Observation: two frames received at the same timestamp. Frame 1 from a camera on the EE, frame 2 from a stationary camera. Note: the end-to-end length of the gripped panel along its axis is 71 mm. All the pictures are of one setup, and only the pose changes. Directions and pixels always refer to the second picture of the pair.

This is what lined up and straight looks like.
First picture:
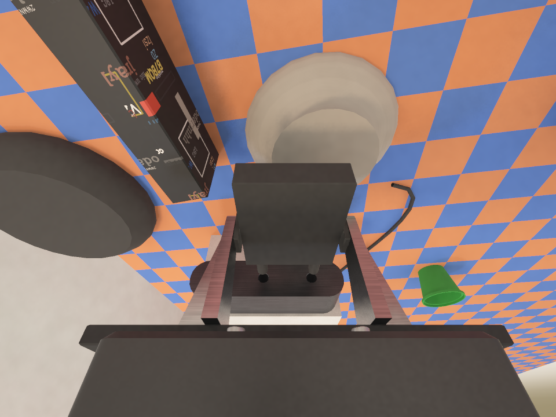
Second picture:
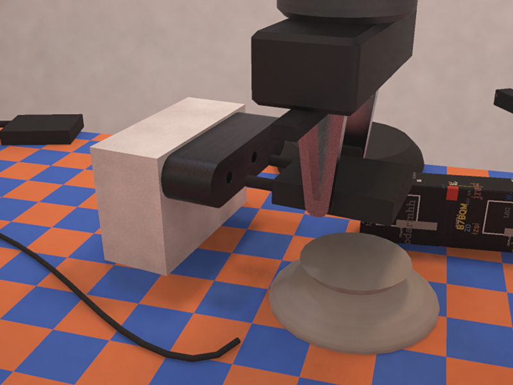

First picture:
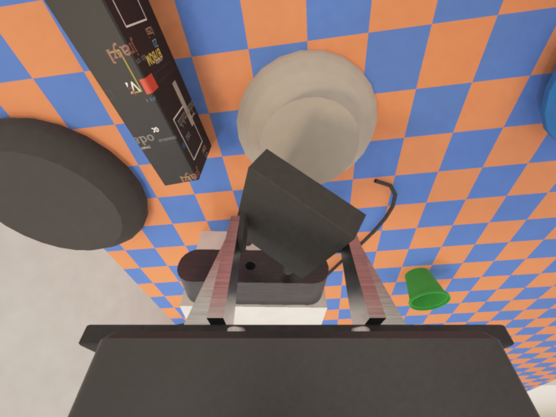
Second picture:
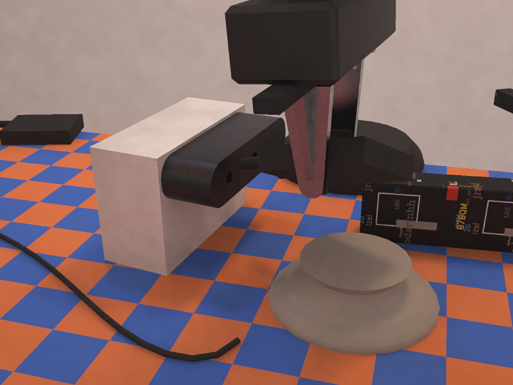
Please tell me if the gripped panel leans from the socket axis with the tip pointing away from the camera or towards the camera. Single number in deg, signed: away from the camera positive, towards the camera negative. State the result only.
+19
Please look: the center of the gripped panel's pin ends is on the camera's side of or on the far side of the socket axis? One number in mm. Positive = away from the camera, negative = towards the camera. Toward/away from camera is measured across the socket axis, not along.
+4.2
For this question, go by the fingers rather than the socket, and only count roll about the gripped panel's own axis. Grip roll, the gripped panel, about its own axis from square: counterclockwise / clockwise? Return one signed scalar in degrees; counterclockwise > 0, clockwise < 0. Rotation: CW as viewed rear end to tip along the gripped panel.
-32
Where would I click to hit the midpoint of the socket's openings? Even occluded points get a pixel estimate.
(242,167)
